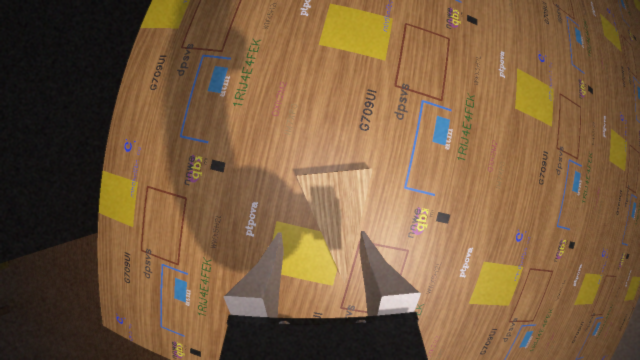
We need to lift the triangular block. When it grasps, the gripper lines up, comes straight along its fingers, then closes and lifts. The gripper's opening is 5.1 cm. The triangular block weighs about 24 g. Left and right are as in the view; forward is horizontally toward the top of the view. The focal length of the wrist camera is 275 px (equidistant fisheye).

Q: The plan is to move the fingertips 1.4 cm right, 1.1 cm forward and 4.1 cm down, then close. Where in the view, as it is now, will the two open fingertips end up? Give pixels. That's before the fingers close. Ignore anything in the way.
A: (307, 215) and (370, 213)

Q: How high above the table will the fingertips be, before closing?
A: 1.2 cm

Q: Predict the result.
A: It slips out of the fingers as they lift.
